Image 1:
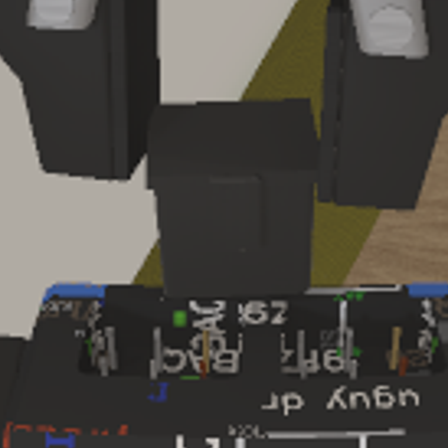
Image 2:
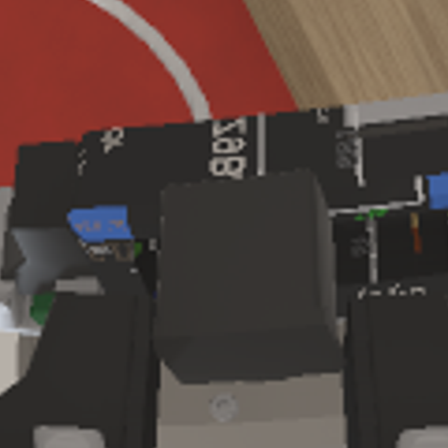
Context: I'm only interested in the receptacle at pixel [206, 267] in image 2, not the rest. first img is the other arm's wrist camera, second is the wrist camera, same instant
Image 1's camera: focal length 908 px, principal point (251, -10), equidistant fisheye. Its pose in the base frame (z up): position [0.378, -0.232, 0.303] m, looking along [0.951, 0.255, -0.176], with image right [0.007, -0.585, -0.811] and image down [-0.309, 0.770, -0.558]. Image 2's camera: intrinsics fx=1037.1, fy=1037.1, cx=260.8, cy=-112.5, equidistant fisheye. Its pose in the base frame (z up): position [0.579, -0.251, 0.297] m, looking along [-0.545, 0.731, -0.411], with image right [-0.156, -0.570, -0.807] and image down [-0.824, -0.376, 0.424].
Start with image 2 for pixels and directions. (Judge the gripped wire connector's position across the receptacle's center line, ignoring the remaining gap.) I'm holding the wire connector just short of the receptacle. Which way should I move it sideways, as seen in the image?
Left.

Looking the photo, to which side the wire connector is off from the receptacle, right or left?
Right

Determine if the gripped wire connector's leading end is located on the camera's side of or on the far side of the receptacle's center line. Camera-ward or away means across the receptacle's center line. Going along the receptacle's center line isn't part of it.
camera's side

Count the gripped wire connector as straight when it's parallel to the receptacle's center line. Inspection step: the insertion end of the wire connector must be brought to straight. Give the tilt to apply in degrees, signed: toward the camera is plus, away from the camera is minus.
-8°

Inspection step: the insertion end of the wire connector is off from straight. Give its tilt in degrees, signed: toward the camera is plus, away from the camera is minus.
8°

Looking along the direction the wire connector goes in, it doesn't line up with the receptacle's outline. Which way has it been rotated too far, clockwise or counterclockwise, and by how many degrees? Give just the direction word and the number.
counterclockwise 3

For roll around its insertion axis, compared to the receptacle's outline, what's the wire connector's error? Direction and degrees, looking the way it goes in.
Counterclockwise 3°

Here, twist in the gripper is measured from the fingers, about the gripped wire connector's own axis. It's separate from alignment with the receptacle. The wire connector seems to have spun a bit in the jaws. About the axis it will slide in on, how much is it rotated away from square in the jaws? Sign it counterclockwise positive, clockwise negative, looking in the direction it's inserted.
13°

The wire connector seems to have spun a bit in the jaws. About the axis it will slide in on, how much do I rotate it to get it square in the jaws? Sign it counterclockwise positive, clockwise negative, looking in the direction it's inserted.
-13°

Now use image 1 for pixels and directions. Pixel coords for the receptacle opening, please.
(163, 336)

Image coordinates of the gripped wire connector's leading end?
(235, 259)

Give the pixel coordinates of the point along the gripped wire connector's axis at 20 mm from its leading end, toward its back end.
(232, 138)

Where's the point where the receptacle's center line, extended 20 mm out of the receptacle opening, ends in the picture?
(154, 197)

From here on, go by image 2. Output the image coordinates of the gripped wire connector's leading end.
(249, 206)

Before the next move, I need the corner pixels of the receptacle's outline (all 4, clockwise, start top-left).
(124, 240), (267, 229), (283, 291), (151, 300)

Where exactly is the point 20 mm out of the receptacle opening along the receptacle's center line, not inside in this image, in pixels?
(199, 393)

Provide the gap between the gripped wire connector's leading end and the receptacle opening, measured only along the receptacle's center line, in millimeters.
1.6 mm

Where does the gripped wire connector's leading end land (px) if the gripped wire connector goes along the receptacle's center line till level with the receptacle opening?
(249, 196)

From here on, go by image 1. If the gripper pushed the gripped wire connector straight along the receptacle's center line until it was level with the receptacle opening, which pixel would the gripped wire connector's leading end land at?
(235, 269)

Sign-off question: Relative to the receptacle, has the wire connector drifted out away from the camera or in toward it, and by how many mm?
Out away from the camera, 13.9 mm

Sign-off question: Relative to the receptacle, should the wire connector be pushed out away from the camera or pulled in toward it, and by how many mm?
In toward the camera, 13.9 mm
